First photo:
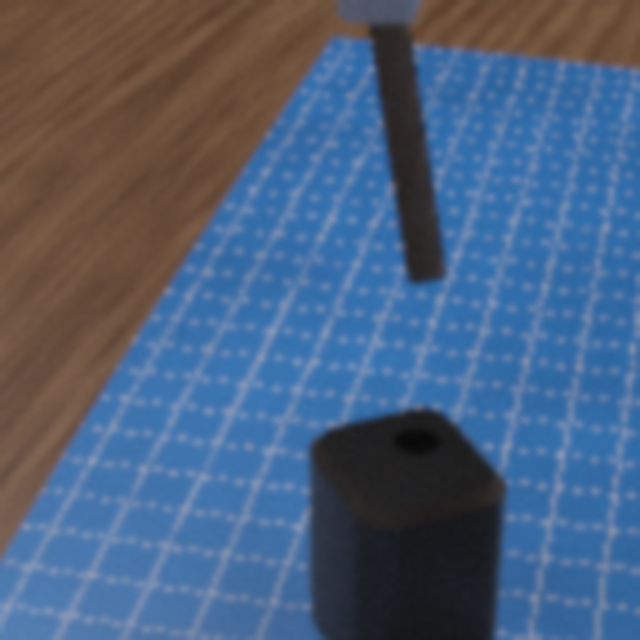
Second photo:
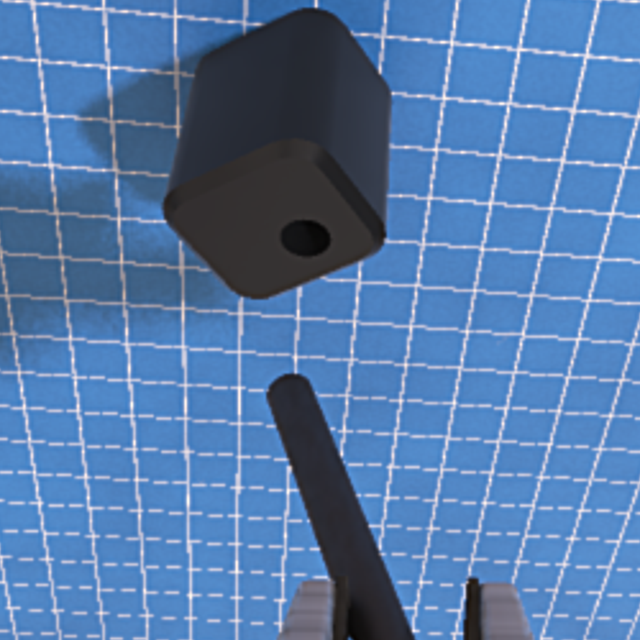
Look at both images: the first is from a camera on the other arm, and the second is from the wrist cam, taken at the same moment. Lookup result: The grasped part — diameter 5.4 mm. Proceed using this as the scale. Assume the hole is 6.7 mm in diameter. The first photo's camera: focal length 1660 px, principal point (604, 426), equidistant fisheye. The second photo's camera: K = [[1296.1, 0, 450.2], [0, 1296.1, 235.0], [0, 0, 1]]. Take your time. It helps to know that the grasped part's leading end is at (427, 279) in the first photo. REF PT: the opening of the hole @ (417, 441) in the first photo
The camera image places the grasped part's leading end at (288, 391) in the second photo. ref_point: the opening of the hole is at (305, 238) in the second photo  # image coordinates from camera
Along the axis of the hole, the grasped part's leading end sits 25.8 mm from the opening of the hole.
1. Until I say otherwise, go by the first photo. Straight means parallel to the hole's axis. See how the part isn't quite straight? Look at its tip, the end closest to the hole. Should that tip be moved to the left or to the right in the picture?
Left
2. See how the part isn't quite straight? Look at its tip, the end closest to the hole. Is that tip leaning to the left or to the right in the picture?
Right
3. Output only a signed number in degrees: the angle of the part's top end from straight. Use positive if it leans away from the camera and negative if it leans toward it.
19
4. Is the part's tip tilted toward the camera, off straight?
Yes.
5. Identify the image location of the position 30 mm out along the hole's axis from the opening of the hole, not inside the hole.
(425, 251)
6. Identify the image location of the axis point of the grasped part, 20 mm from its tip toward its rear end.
(404, 130)
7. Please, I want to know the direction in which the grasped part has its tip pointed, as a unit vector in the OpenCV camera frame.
[0.13, 0.96, 0.26]
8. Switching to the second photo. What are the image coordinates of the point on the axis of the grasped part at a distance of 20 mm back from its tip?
(330, 500)
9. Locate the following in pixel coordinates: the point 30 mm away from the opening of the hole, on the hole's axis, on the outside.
(285, 416)
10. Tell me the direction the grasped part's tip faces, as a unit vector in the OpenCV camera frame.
[-0.32, -0.47, 0.83]
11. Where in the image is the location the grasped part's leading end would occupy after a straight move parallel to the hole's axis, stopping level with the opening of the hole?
(305, 241)
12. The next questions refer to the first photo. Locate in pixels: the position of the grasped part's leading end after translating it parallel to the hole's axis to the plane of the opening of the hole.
(420, 441)
